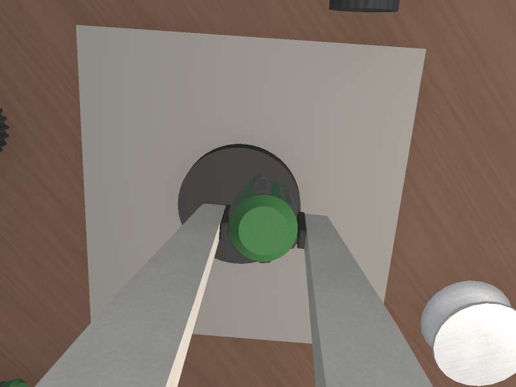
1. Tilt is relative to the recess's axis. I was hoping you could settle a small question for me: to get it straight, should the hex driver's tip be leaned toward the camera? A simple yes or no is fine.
Yes

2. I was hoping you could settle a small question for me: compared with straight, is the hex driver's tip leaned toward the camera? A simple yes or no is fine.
No

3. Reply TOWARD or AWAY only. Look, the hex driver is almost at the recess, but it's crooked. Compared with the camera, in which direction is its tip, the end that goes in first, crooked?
AWAY

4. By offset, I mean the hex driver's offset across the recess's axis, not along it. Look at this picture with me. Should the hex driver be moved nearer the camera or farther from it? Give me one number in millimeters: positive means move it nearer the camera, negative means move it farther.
-3 mm

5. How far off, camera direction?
3 mm too close to the camera.

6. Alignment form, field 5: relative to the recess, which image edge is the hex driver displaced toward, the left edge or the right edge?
Right edge

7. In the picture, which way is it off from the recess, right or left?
right

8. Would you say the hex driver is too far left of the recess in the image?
No
